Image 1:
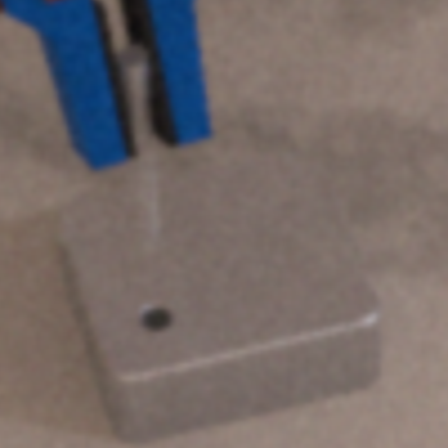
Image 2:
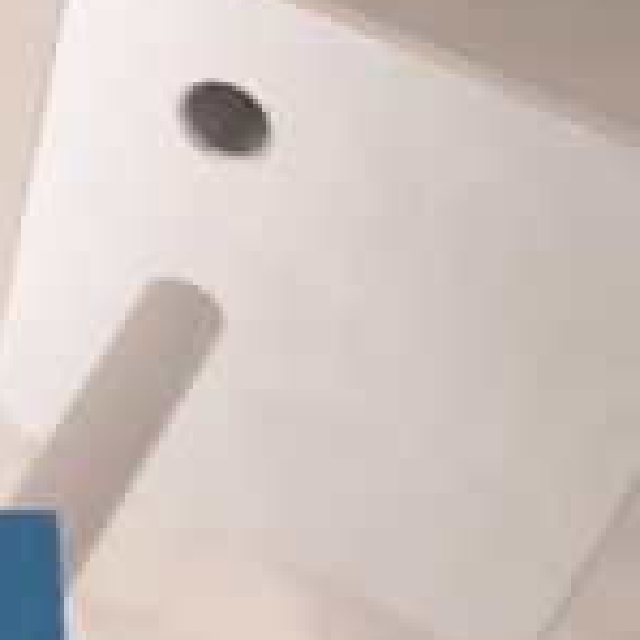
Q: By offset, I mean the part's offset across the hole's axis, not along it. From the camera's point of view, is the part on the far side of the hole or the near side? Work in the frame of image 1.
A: The far side
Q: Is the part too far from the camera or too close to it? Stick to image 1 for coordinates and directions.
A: Too far from the camera, by 5 mm.
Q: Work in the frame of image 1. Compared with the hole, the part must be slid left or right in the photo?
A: Right
